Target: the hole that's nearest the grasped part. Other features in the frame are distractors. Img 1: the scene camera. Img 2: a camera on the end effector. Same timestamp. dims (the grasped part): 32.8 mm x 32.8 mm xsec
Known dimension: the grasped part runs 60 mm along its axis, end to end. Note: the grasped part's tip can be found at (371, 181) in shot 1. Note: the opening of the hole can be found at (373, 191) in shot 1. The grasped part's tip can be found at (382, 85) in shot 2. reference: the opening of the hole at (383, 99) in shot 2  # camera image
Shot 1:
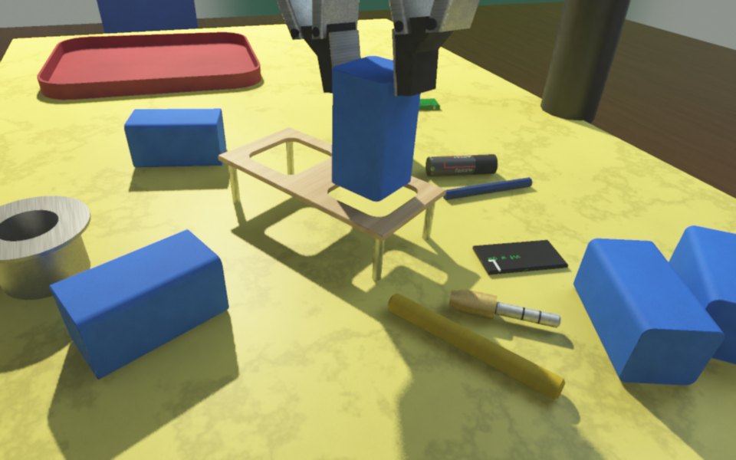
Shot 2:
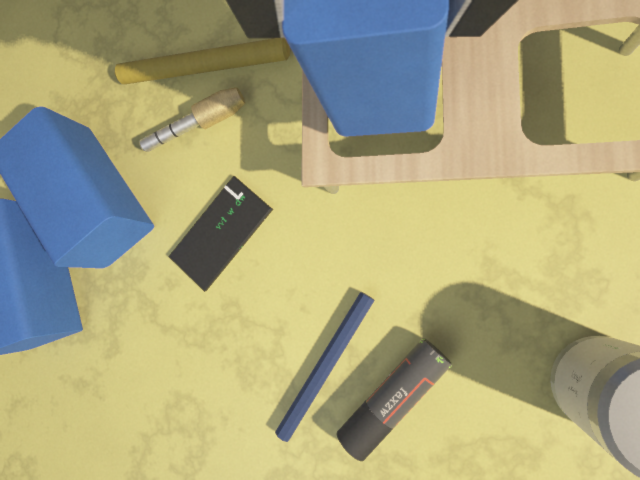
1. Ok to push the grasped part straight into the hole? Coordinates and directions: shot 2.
Yes. It's lined up and straight, so push it straight in.
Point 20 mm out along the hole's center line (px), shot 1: (375, 158)
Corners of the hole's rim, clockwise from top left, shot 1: (321, 192), (367, 166), (423, 190), (380, 220)
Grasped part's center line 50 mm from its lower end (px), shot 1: (377, 90)
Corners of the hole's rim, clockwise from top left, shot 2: (326, 50), (441, 37), (444, 151), (327, 158)
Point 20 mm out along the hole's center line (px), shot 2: (378, 72)
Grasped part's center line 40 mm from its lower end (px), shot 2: (371, 16)
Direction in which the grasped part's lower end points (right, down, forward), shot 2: [0.21, 0.08, 0.97]
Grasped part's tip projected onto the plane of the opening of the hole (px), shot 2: (384, 94)
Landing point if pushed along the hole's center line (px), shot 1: (370, 192)
